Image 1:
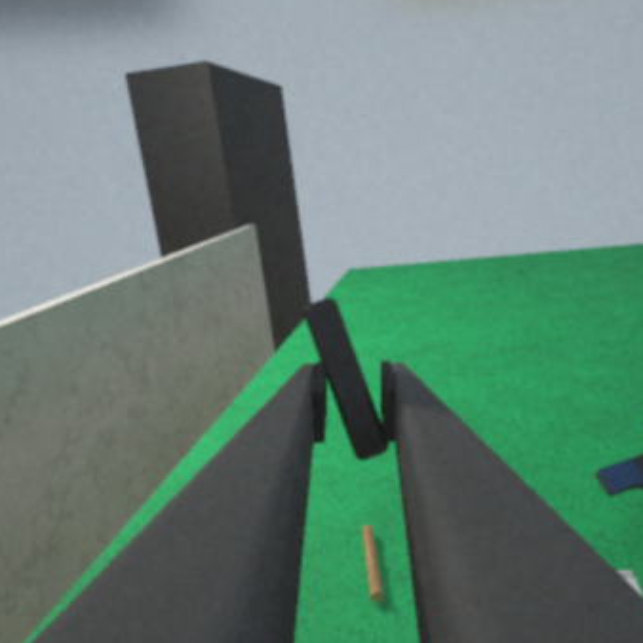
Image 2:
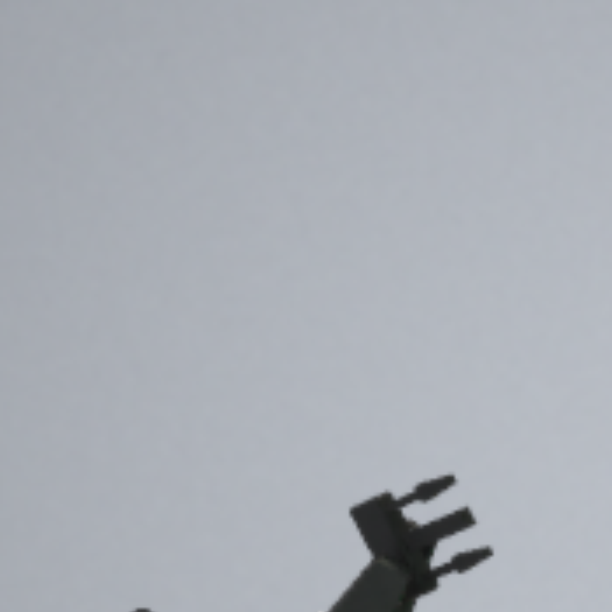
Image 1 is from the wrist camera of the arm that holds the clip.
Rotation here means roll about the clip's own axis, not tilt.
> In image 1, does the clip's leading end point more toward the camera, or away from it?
away
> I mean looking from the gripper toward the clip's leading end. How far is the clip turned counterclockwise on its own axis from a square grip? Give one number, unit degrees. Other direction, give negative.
+20
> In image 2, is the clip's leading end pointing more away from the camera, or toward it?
toward
